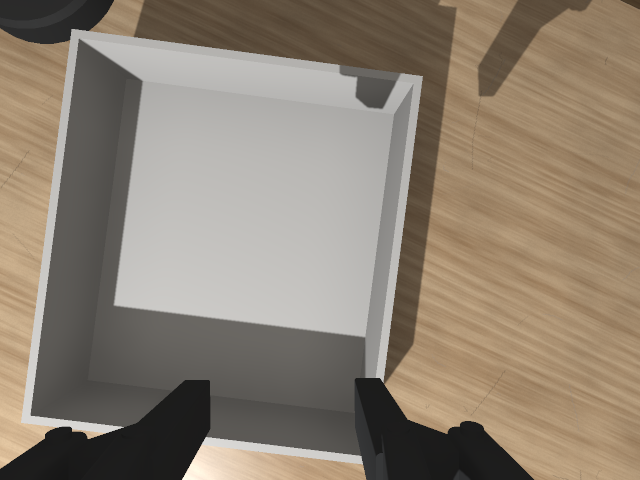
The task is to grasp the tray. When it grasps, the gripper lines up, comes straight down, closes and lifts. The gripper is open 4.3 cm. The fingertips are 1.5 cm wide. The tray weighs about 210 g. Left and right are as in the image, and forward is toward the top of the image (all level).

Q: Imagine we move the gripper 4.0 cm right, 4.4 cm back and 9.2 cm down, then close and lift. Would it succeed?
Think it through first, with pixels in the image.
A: Open fingertips: (331, 413) and (411, 412)
Their height above the table: 3.2 cm
Way in: clear.
The fingers overlap it by 1.8 cm from their tips.
Width at the pads: 0.5 cm
Once gripped, the pads press on it head-on.
Weight: about 210 g
Center of mass: (237, 247), 11.5 cm horizontally from the middle of where it's gripped
The pads can hold that.
Answer: Yes
